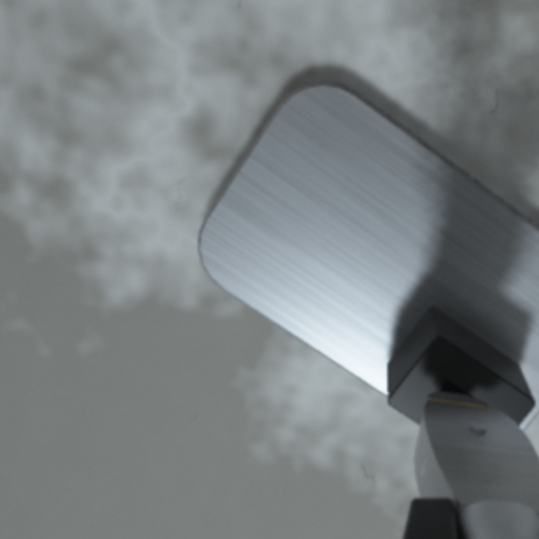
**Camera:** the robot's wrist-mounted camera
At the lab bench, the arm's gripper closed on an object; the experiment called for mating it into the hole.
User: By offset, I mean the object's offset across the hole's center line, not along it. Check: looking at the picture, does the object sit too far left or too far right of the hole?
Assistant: Too far left
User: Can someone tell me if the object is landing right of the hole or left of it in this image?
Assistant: It's landing left of it.
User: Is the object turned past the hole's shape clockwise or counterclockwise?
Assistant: counterclockwise
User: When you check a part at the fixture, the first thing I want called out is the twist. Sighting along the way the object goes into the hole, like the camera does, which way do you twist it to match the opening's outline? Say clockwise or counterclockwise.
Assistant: clockwise
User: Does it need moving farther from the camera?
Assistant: Yes.
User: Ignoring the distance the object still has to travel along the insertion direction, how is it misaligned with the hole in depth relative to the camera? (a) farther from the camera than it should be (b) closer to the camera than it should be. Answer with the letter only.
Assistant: b
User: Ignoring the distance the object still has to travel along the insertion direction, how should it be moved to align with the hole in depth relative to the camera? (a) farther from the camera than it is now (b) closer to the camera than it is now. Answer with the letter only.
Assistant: a
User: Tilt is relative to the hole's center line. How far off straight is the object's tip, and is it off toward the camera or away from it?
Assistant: 5°, toward the camera
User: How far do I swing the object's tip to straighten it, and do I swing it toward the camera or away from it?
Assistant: 5°, away from the camera
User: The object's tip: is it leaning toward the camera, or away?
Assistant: toward
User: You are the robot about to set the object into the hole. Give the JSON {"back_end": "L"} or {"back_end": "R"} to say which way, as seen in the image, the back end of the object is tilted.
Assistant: {"back_end": "R"}
